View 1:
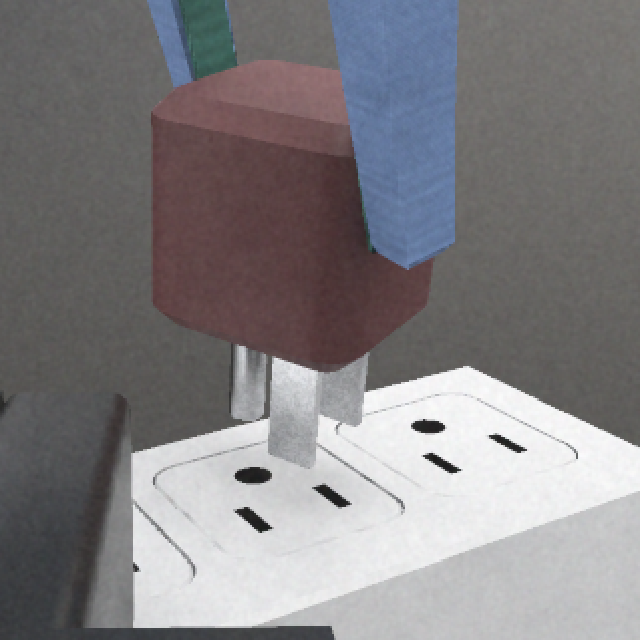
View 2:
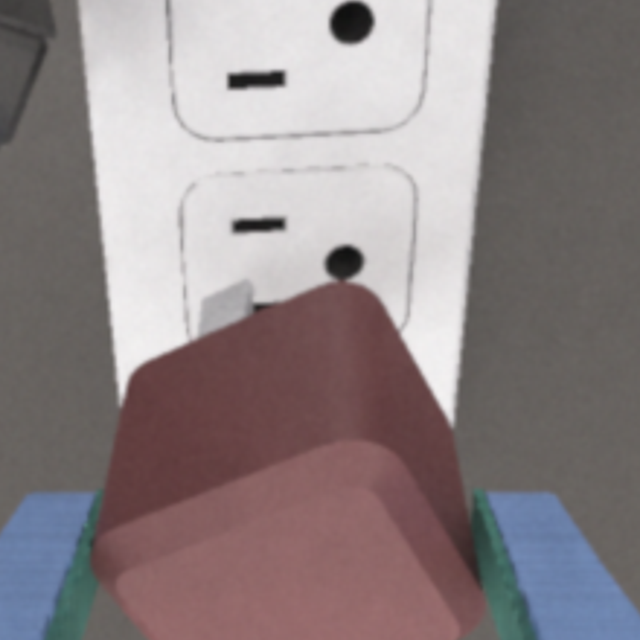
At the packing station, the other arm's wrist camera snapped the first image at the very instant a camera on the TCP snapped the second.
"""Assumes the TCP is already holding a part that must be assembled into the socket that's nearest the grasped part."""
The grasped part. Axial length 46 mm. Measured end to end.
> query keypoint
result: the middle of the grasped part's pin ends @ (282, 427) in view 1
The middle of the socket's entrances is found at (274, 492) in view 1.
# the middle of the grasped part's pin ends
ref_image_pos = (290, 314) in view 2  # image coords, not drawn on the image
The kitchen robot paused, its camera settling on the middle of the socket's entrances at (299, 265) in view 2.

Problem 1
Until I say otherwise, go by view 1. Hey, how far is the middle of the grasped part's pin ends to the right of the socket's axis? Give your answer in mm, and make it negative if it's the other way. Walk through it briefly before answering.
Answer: Tip at (282, 427), socket at (274, 492)
Gap along the axis ≈ 11.2 mm
Pushed straight in, it lands at (283, 500)
Its miss has a component of 9.1 px to the right
Scale that way ≈ 7.14 px/mm
Offset = 9.1 / 7.14 = 1.3 mm
Answer: 1.3
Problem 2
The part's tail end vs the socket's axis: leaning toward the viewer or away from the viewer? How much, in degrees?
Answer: toward, 7 deg
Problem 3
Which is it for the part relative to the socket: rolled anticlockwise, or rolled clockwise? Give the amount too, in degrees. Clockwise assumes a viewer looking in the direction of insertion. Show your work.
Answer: Across its tip, its midline runs from (232, 408) to (335, 447)
Matched to the socket, that would run from (252, 399) to (315, 457)
So it's rolled about 27° anticlockwise
Answer: anticlockwise, 27 deg
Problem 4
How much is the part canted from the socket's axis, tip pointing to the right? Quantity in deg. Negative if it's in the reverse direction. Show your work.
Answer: Tip at (282, 427)
30 mm back along its center line: (296, 218)
If it were straight, that would be at (280, 209)
The difference has a component of 15.4 px to the right
At about 8.13 px/mm, that's 15.4 / 8.13 = 1.9 mm
Its tail end leans asin(1.9 / 30) = 4° that way, so its tip points to the left
Answer: -4
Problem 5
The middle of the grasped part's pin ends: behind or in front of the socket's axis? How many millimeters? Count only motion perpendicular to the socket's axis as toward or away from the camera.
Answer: in front, 2.3 mm
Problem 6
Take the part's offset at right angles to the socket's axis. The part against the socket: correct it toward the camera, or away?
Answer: away
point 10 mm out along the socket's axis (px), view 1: (273, 428)
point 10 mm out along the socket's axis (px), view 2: (310, 307)
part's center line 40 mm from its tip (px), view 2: (290, 560)
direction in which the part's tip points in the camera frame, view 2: [0.00, -0.53, 0.85]
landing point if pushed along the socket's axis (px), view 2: (279, 266)
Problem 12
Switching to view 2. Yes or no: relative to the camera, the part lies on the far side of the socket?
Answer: No
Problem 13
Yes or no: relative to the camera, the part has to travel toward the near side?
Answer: No
